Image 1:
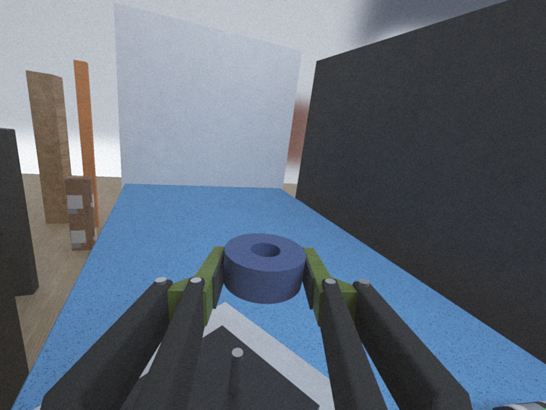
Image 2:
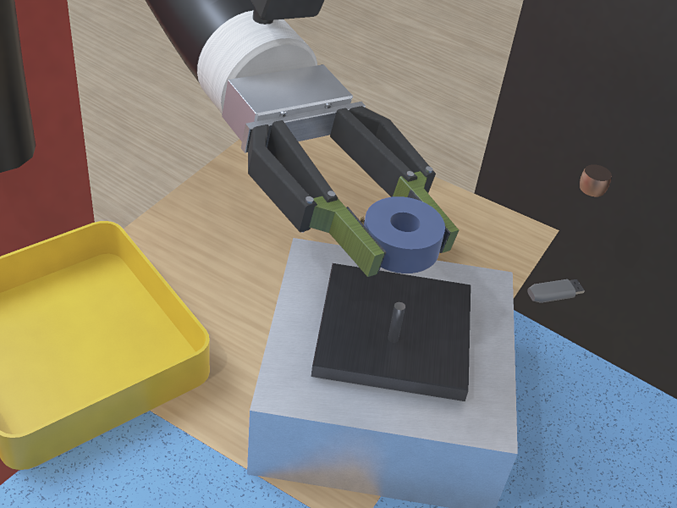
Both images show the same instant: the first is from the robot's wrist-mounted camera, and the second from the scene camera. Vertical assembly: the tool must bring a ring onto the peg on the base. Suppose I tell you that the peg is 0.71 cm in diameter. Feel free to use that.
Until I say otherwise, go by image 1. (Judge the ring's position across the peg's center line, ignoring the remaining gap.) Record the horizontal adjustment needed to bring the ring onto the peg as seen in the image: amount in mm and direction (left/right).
9.8 mm left
